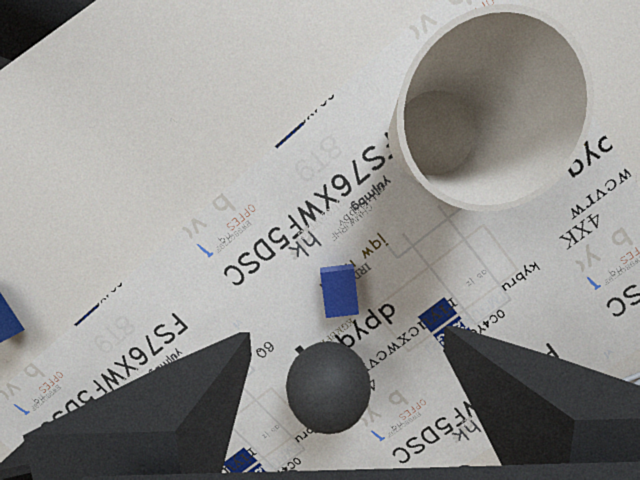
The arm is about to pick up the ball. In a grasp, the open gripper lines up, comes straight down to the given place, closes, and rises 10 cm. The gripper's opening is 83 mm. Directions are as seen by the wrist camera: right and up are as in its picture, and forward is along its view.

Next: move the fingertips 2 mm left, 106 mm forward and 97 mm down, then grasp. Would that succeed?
No.
